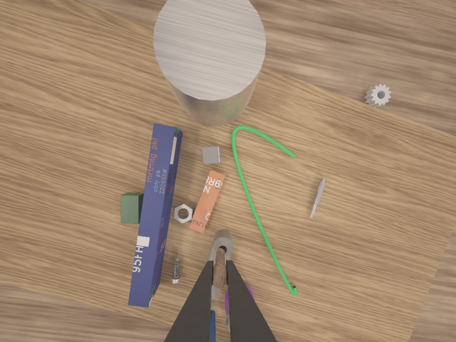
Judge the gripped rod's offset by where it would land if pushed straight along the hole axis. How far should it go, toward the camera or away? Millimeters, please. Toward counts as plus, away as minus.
+1.8 mm
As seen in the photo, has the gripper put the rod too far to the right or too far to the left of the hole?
It has put it too far to the left.
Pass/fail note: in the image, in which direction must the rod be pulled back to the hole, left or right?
Right
